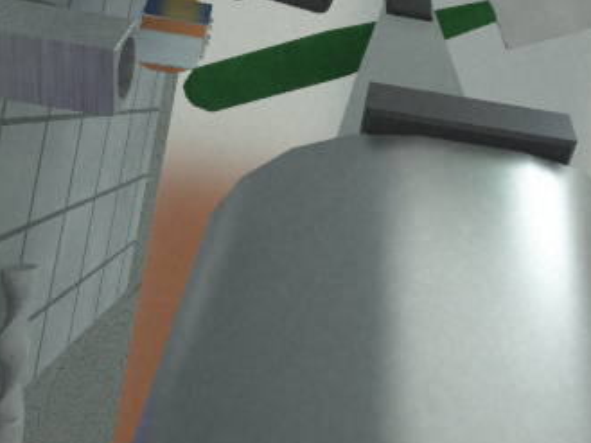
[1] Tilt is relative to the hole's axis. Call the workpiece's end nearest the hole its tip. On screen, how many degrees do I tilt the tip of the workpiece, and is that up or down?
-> 23°, up
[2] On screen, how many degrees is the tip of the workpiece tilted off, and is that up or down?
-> 23°, down
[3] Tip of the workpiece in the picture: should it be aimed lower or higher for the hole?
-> higher
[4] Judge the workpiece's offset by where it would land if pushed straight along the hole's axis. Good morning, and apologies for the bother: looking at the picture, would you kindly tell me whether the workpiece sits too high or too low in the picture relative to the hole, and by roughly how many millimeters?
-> Too low, by 4.3 mm
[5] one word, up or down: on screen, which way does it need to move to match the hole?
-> up
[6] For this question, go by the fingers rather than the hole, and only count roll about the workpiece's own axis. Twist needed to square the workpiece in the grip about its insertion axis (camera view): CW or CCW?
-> CW
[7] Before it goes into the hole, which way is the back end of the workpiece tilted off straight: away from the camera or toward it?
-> The back end is tilted 20° toward the camera.
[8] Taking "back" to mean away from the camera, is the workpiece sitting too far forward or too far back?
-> too far forward
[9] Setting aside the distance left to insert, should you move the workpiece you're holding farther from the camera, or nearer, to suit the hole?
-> Farther
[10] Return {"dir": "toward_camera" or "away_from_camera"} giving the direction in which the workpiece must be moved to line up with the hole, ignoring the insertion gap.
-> {"dir": "away_from_camera"}
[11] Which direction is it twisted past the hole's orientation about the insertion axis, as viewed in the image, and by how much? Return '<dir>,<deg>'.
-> counterclockwise,20
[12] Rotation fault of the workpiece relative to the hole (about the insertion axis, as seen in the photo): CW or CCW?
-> CCW
